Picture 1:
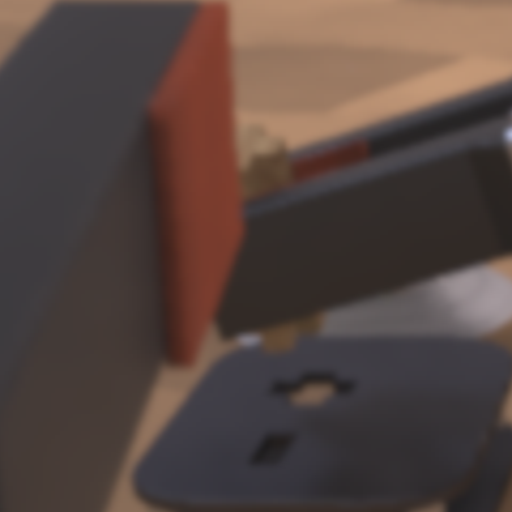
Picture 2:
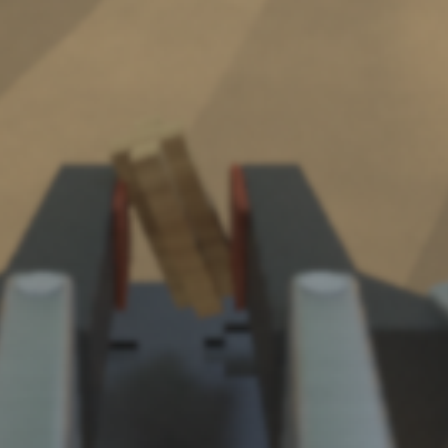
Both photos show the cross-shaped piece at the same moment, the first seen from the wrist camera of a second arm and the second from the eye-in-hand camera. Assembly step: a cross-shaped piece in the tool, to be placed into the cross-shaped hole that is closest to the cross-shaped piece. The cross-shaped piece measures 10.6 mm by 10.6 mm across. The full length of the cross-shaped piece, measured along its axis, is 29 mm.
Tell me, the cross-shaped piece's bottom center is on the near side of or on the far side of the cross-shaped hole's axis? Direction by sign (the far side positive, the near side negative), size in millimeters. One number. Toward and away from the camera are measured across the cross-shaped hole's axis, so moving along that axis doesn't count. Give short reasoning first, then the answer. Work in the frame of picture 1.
Picture 1: bottom at (285, 326), cross-shaped hole at (311, 387)
Picture 2: bottom at (210, 293), cross-shaped hole at (240, 348)
Let g be the gap along the axis, d the offset away from picture 1's camera, and s the offset to the right in picture 1
s ≈ -2.9 mm
In picture 1 it looks 8.3 mm out along the axis: 0.94 g + 0.35 d = 8.3
In picture 2 it looks -4.7 mm across the axis (right is positive): 0.95 d + 0.31 s = -4.7
Solving: g = 10.3 mm, d = -4.0 mm
Answer: -4.0
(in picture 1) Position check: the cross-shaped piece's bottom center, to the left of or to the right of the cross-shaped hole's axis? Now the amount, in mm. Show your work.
Bottom at (285, 326), cross-shaped hole at (311, 387)
Gap along the axis ≈ 10.4 mm
Pushed straight in, it lands at (291, 399)
Its miss has a component of 21.2 px left
Scale that way ≈ 7.43 px/mm
Offset = 21.2 / 7.43 = 2.9 mm
Answer: 2.9 mm left
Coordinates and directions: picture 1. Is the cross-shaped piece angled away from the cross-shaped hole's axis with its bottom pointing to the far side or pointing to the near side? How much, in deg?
16° to the far side
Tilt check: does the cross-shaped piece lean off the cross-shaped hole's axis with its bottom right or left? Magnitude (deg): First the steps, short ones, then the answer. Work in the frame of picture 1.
Bottom at (285, 326)
20 mm back along its center line: (254, 204)
If it were straight, that would be at (273, 183)
The difference has a component of 20.4 px left
At about 7.75 px/mm, that's 20.4 / 7.75 = 2.6 mm
Its back end leans asin(2.6 / 20) = 7° that way, so its bottom points right
Answer: 7° right
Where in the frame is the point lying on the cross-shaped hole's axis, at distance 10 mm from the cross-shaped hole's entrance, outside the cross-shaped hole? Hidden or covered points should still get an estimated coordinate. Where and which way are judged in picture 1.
(306, 318)
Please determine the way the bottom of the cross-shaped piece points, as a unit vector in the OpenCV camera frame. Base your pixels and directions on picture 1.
[0.13, 0.83, 0.54]
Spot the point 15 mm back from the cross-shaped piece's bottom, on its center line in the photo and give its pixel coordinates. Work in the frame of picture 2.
(178, 216)
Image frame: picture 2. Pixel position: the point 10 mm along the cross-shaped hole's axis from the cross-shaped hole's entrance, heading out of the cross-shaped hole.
(241, 302)
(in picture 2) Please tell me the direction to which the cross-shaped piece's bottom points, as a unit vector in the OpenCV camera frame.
[0.33, 0.77, 0.54]
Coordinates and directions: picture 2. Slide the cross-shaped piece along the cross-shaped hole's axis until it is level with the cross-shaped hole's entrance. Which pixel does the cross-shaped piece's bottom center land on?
(210, 341)
